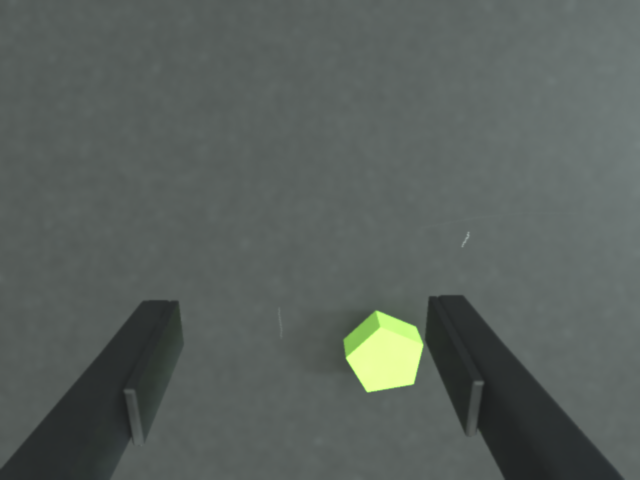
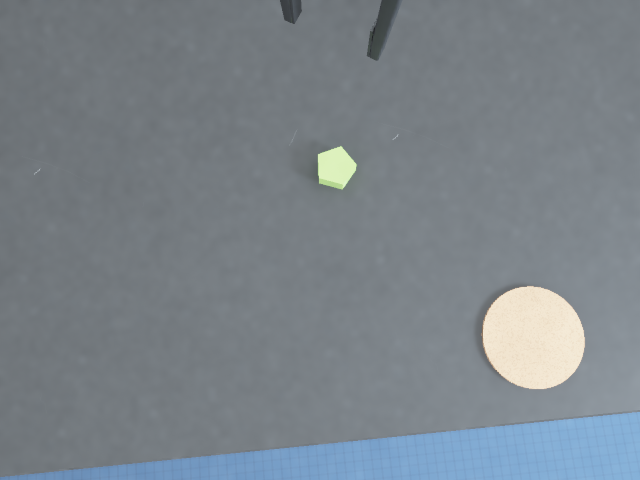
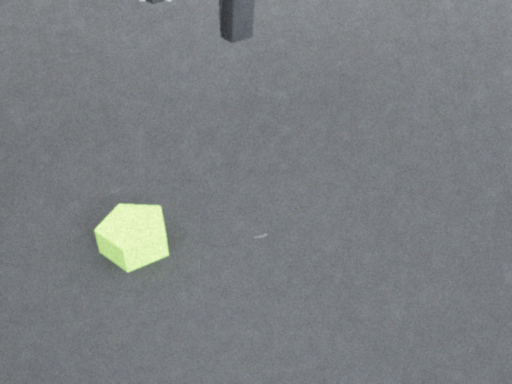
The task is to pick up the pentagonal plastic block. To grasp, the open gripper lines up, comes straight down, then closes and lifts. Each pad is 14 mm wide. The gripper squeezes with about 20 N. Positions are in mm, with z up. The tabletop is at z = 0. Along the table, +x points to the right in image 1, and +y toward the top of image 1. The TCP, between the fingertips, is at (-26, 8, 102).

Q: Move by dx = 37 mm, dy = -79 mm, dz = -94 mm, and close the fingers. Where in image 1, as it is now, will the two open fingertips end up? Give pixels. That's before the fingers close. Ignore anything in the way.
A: (311, 358) and (440, 355)

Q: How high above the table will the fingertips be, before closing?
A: 8 mm

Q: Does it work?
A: Yes

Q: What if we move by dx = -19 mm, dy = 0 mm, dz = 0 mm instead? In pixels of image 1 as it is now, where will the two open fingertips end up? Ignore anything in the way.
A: (111, 323) and (358, 319)

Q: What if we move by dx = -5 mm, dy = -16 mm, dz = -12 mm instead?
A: (178, 348) and (396, 344)
